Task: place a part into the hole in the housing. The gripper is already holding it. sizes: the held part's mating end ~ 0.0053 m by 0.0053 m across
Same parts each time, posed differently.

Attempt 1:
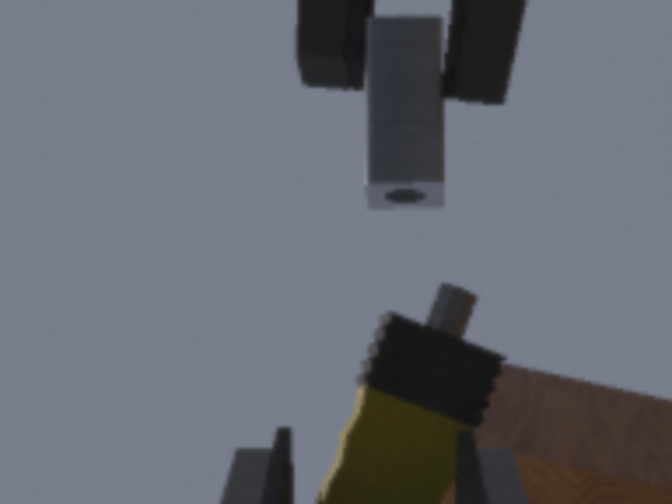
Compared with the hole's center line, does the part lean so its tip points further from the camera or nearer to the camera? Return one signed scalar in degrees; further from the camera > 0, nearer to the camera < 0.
-6
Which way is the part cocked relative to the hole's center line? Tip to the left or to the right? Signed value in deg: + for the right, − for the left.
+21
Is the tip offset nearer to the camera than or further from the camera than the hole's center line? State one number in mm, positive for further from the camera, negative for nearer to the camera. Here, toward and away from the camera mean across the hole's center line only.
+1.7
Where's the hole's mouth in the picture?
[405, 196]
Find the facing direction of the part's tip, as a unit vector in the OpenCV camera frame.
[0.35, -0.93, 0.05]

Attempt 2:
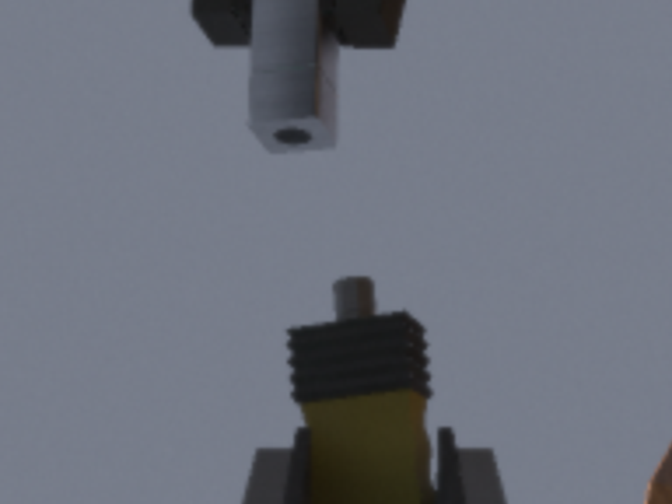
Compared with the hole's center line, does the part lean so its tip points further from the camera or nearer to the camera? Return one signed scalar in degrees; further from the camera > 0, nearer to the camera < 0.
-3
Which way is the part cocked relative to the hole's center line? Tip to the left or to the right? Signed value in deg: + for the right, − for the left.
-6
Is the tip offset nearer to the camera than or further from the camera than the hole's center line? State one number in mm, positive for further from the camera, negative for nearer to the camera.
-2.6
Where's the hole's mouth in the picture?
[292, 136]
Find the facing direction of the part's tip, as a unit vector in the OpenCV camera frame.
[-0.09, -0.98, 0.17]

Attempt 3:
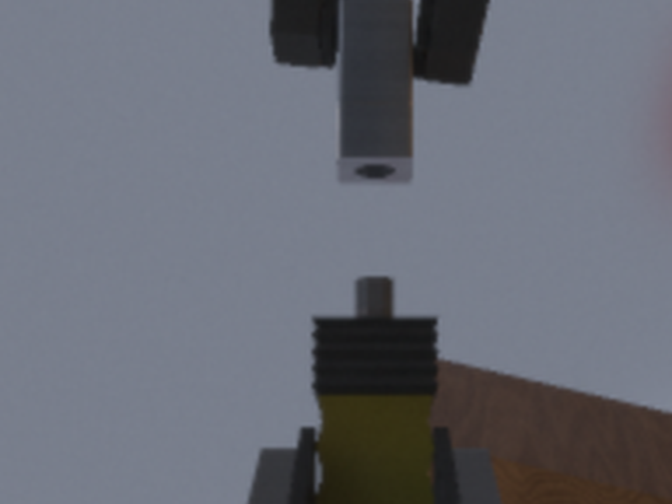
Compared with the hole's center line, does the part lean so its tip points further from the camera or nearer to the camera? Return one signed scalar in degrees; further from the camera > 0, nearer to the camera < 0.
0
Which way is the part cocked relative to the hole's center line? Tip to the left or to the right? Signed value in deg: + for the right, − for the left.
0
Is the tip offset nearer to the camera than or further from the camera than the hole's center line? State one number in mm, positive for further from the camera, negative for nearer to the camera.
0.0
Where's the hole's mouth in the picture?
[375, 171]
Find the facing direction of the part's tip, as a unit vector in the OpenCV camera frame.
[0.00, -0.98, 0.18]

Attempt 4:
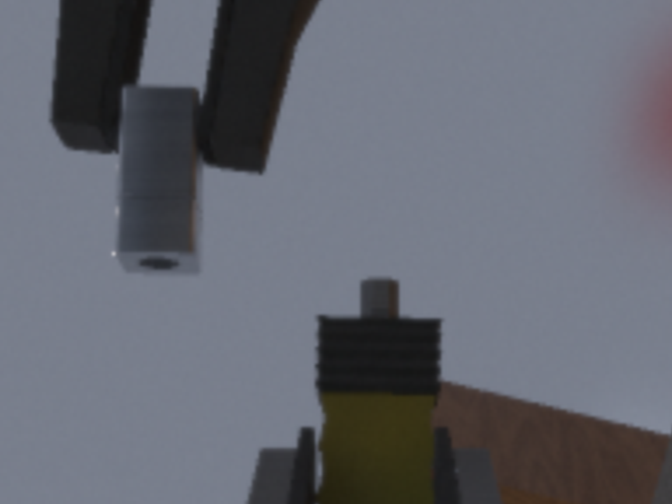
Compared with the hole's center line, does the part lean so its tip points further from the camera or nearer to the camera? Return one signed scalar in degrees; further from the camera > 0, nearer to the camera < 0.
+2
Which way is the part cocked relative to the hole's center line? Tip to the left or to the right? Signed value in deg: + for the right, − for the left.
+1
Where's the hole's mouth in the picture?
[158, 263]
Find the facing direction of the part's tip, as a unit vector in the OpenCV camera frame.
[0.02, -0.98, 0.22]

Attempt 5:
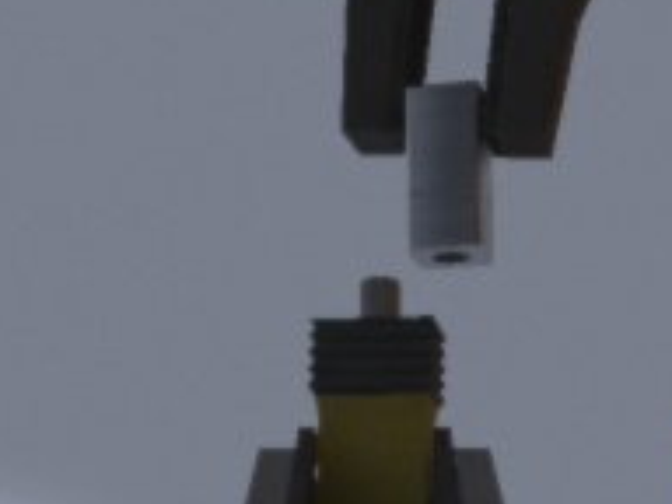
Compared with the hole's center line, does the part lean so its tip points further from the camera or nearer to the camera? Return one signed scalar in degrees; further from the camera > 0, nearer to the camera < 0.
+1
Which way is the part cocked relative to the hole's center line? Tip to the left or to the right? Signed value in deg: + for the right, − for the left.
+1
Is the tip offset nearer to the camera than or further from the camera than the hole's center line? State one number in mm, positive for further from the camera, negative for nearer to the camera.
-1.3
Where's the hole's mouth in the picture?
[451, 257]
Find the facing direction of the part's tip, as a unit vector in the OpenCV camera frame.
[0.02, -0.98, 0.20]

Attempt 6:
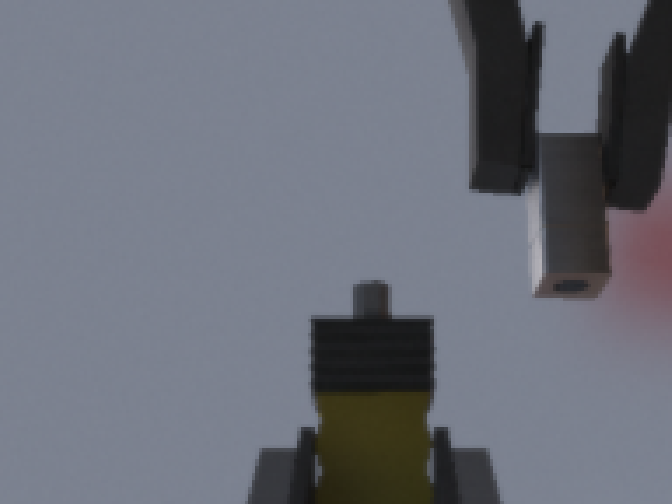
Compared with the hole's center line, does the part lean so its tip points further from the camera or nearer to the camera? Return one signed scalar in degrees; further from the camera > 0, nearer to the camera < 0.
0
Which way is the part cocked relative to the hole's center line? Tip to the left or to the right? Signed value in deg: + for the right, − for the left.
0
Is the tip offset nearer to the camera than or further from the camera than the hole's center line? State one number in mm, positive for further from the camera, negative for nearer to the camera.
-18.7
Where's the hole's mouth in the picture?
[571, 286]
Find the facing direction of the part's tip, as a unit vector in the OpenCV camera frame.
[-0.01, -0.96, 0.29]

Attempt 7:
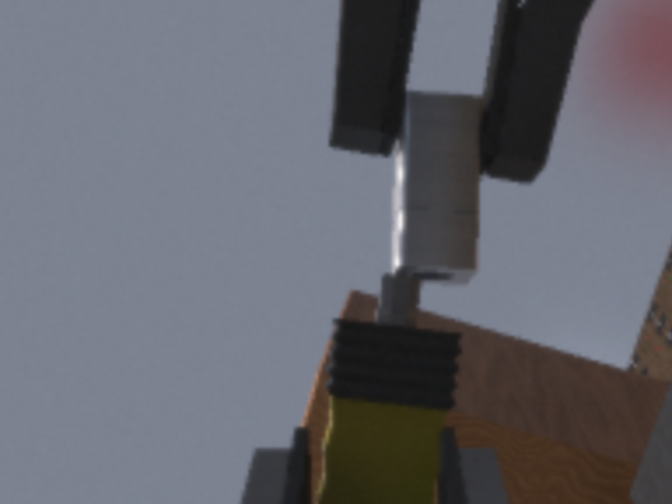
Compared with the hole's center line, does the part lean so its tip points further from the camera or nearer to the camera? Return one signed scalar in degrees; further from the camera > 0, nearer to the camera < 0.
-8
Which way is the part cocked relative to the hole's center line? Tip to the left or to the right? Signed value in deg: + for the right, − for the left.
+5
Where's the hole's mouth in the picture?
[433, 276]
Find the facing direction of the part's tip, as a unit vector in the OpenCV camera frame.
[0.12, -0.99, -0.02]

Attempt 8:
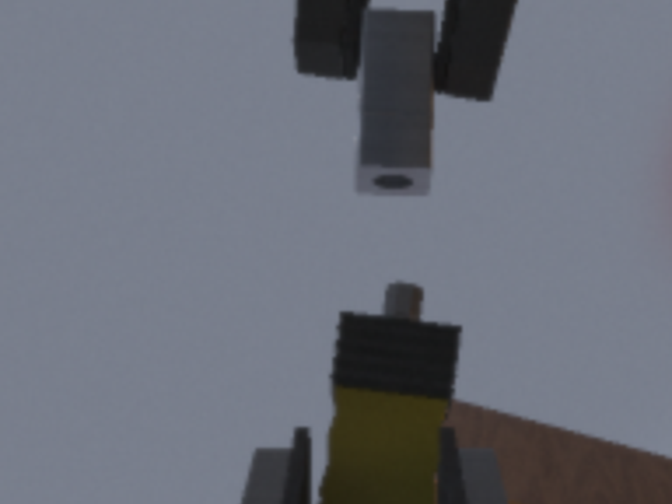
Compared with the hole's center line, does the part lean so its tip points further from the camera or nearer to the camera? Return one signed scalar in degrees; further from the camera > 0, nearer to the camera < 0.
+5
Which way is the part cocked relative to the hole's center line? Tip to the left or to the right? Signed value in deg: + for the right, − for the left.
+5
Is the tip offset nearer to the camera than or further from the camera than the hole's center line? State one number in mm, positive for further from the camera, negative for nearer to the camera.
+3.7
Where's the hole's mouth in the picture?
[392, 182]
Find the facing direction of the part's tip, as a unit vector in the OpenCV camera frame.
[0.13, -0.95, 0.29]
